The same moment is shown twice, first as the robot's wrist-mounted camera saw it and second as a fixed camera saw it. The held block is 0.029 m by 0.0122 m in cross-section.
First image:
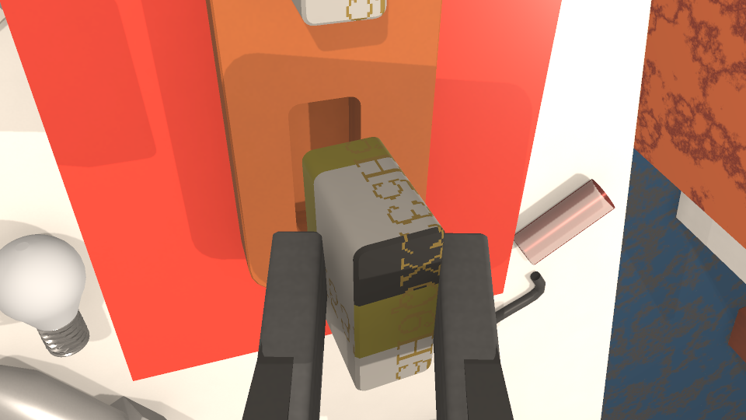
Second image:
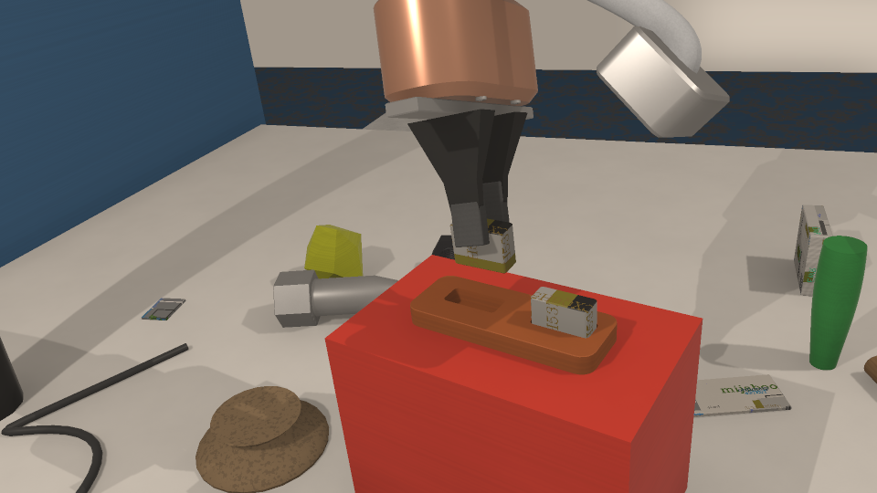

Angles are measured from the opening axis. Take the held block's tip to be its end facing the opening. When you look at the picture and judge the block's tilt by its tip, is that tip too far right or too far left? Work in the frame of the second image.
The tip is too far right.
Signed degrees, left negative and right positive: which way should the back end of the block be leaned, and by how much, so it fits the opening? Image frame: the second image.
+3°
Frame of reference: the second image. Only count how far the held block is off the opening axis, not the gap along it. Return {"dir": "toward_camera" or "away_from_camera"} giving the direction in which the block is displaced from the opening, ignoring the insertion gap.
{"dir": "toward_camera"}
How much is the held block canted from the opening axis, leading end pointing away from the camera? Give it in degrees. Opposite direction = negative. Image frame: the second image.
3
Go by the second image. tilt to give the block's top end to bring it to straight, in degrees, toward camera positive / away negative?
-3°
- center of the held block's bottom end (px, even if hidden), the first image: (343, 218)
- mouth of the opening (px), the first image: (327, 170)
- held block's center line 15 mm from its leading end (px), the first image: (379, 283)
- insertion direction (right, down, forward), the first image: [-0.31, -0.61, 0.73]
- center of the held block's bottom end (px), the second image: (485, 262)
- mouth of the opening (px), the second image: (474, 299)
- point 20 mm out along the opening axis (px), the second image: (471, 265)
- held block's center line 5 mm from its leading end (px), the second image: (484, 254)
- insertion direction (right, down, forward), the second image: [0.09, 0.88, 0.46]
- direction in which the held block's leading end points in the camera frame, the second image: [0.14, 0.86, 0.49]
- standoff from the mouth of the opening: 22 mm
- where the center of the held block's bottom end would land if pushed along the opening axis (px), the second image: (488, 300)
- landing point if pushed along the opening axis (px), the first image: (310, 144)
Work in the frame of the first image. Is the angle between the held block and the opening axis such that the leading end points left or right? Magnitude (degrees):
3° left
